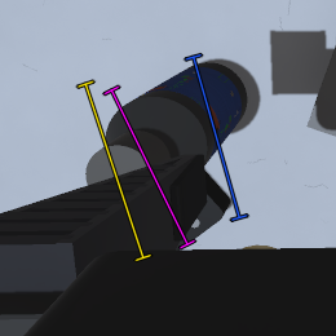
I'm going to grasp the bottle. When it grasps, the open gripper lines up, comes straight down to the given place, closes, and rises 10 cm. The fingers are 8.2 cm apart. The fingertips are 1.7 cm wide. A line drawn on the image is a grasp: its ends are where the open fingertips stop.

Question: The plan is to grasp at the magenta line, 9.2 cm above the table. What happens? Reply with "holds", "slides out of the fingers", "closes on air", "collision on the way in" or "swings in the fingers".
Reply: holds
